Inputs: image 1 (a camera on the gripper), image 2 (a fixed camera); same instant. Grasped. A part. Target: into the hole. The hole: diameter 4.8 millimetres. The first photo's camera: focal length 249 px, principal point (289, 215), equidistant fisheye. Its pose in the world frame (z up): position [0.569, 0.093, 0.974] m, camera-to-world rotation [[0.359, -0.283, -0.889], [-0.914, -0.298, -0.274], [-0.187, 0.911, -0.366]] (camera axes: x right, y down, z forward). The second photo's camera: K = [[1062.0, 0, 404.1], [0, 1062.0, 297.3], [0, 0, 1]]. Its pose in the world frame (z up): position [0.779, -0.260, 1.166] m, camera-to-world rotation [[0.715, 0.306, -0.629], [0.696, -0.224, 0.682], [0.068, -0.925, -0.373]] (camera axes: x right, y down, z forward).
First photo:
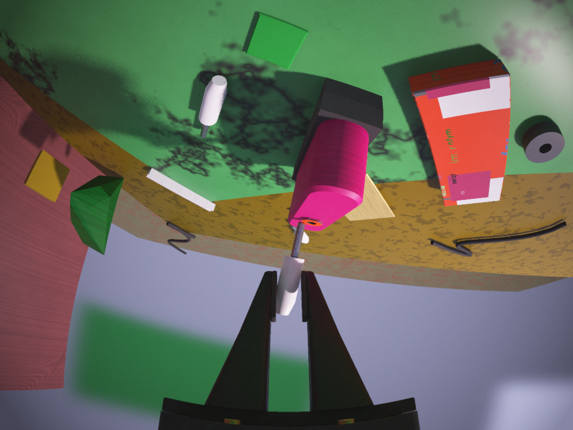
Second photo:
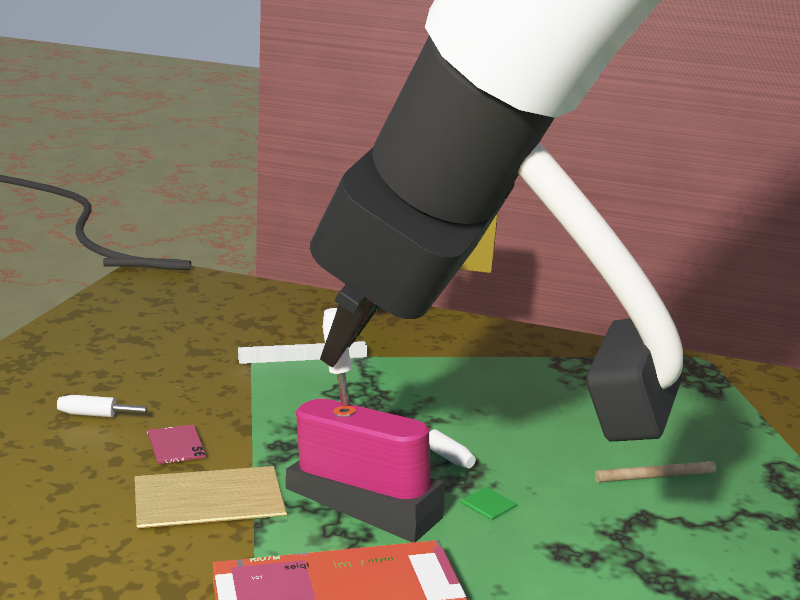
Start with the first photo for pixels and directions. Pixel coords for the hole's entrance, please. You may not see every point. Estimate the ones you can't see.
(311, 223)
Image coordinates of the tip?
(301, 222)
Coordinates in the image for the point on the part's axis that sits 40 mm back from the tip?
(284, 300)
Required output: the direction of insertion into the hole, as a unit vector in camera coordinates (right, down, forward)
[0.20, -0.95, 0.25]
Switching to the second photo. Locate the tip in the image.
(345, 405)
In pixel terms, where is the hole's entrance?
(344, 410)
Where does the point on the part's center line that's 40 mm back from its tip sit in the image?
(333, 324)
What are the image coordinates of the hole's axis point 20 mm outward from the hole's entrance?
(342, 370)
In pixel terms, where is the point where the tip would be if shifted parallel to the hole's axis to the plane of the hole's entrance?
(345, 405)
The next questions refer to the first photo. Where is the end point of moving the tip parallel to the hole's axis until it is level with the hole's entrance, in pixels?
(301, 221)
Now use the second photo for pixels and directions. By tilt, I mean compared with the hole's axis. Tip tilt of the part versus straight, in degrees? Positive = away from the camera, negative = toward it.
-3°
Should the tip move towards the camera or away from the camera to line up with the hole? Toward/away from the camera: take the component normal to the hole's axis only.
towards
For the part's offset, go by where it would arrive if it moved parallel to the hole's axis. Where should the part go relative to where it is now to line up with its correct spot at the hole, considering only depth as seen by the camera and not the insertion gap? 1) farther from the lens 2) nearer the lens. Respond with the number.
2
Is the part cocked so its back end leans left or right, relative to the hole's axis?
left
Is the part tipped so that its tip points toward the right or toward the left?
Its tip points toward the right.
